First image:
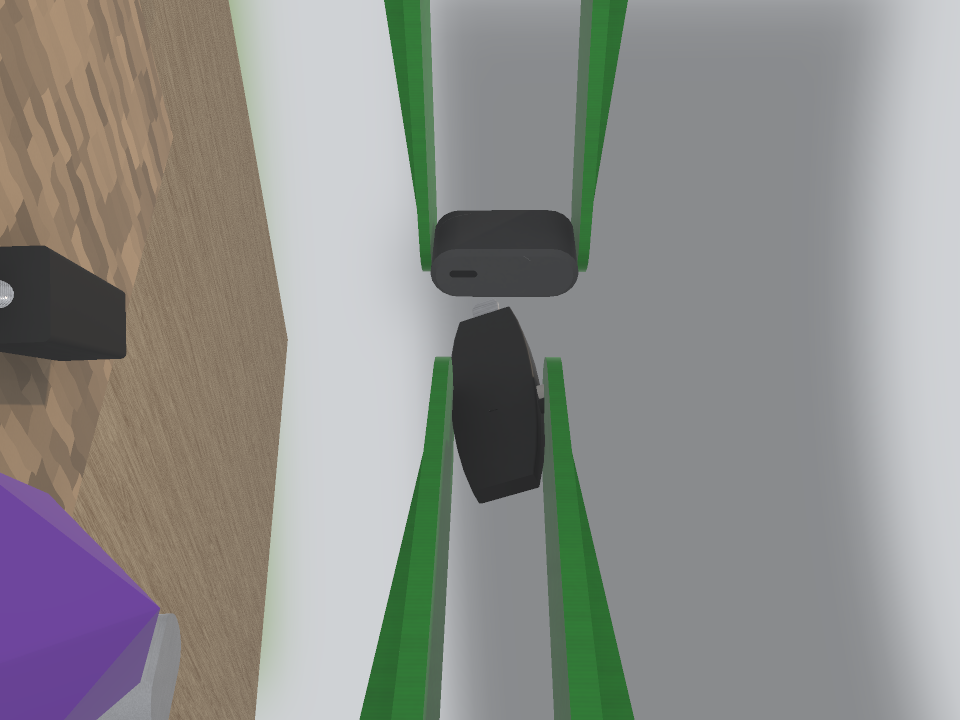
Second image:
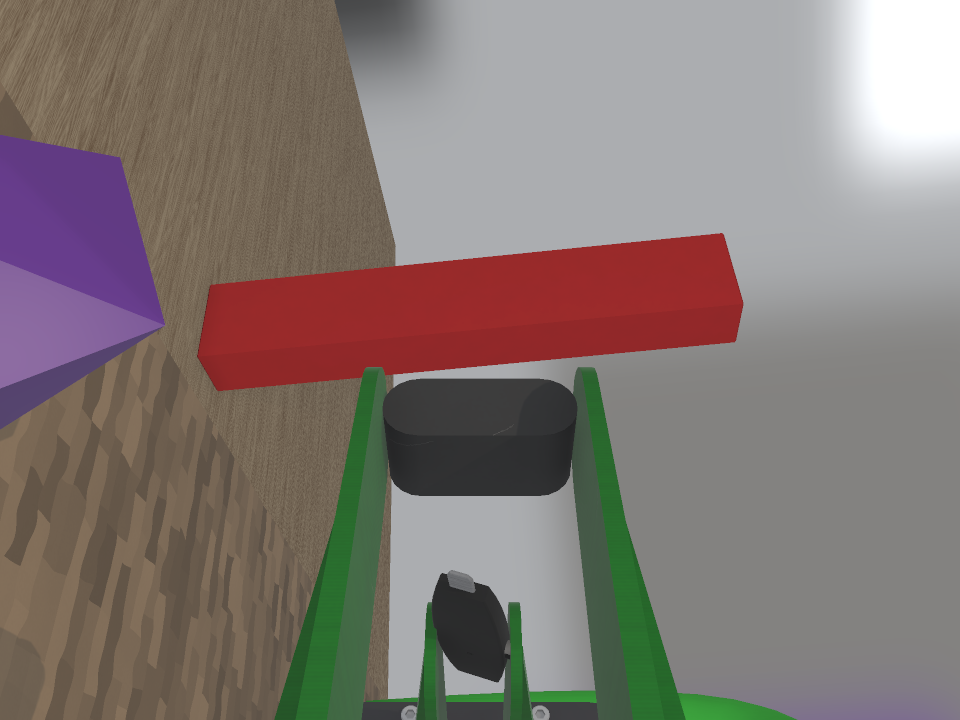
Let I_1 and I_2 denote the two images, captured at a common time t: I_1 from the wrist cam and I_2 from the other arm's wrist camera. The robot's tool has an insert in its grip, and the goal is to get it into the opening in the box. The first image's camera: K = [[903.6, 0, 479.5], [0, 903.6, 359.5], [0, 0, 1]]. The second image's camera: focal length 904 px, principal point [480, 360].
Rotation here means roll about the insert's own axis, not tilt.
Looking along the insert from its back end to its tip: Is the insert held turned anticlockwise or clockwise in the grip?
Anticlockwise
